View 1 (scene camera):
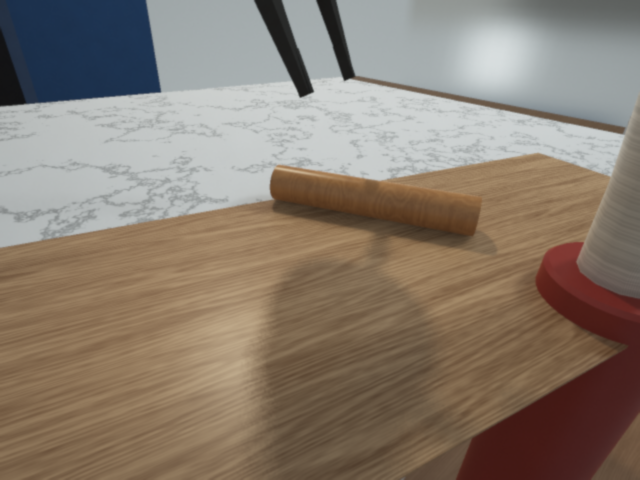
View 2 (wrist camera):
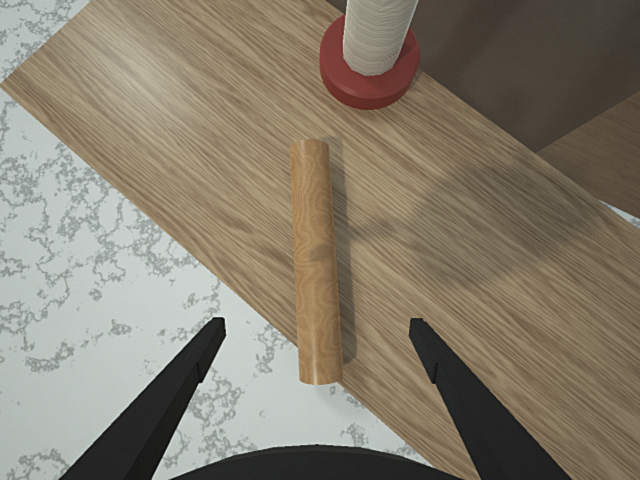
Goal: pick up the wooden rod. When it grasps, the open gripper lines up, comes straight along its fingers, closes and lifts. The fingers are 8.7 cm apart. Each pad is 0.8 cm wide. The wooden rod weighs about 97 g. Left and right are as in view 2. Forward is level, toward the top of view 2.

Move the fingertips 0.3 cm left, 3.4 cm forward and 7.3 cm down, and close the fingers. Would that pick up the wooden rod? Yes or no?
No
